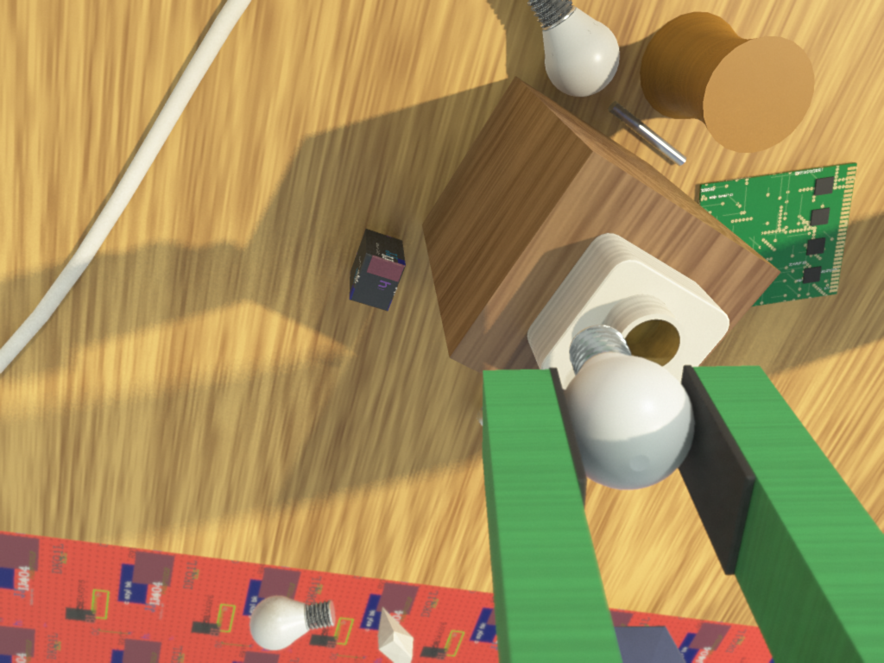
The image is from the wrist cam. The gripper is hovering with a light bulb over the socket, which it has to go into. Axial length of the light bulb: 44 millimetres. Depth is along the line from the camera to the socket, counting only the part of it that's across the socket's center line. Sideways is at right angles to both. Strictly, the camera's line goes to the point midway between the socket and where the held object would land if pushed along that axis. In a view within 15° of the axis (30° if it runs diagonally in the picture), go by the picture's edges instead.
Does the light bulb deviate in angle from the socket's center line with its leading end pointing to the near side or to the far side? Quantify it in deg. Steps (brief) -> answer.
If it were straight, the light bulb would be seen about 34° from end-on
It's seen about 31° from end-on
Its rear end leans 34 - 31 = 3° to the near side, so its leading end points to the far side
Answer: Far side, 3°

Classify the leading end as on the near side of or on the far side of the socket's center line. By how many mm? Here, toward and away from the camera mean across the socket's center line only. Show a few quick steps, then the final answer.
Leading end at [596, 349], socket at [651, 345]
Gap along the axis ≈ 5.6 mm
Pushed straight in, it lands at [590, 337]
Its miss has a component of 37.5 px to the near side
Scale that way ≈ 3.36 px/mm
Offset = 37.5 / 3.36 = 11.2 mm
Answer: Near side, 11.2 mm

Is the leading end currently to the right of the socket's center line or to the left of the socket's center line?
Left
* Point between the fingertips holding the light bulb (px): [615, 409]
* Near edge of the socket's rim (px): [638, 324]
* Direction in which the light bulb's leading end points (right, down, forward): [0.00, -0.47, 0.88]
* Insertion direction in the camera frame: [-0.10, -0.47, 0.88]
